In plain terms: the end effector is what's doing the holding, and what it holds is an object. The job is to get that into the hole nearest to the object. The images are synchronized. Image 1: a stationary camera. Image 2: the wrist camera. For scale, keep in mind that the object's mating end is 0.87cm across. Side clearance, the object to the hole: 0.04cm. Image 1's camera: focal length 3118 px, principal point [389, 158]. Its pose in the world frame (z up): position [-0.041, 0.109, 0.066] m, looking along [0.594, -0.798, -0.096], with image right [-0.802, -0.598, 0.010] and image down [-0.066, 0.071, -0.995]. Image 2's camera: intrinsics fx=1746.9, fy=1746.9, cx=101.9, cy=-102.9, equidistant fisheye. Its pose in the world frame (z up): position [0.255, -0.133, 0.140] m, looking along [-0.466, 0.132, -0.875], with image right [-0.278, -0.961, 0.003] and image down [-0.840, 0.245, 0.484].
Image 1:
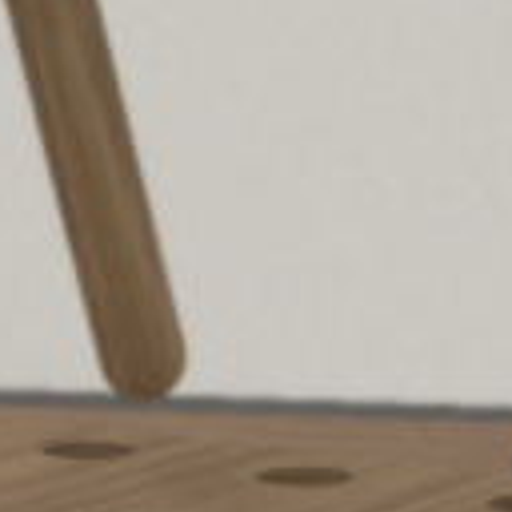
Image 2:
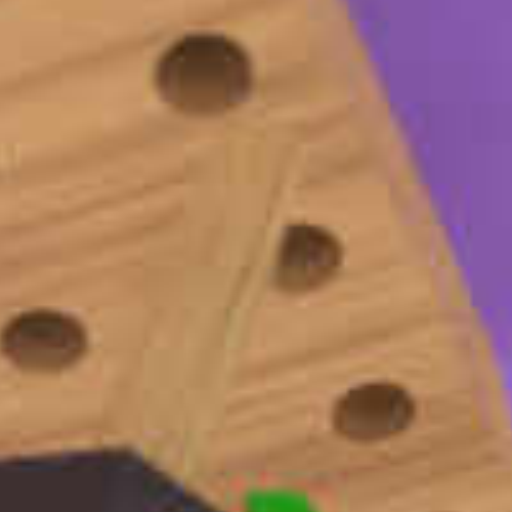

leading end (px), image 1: [153, 397]
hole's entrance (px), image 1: [88, 450]
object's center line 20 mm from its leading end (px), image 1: [104, 206]
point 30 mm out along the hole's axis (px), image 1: [89, 144]
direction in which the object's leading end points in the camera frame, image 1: [0.22, 0.94, 0.27]
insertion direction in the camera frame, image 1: [-0.01, 1.00, 0.10]
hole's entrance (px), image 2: [204, 75]
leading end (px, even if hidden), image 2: [265, 137]
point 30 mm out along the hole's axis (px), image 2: [223, 293]
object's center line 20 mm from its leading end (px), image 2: [214, 277]
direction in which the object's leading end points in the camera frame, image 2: [0.28, -0.47, 0.84]
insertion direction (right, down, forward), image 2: [0.00, -0.48, 0.87]
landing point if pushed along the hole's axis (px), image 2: [261, 104]
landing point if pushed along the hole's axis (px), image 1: [153, 449]
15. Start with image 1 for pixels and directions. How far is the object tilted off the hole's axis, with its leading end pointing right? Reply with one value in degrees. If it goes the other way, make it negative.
+13.9
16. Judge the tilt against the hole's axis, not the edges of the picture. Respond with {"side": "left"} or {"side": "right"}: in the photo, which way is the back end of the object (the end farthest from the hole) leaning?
{"side": "left"}
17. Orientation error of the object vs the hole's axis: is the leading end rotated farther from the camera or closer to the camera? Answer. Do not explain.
farther
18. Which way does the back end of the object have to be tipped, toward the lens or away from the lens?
Away from the lens
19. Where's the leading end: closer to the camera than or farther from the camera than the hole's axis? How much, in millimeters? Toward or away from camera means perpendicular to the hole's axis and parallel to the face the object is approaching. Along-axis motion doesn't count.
0 mm
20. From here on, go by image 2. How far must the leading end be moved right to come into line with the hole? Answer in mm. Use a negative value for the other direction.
-5
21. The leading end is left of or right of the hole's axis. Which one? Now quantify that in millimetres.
5 mm right
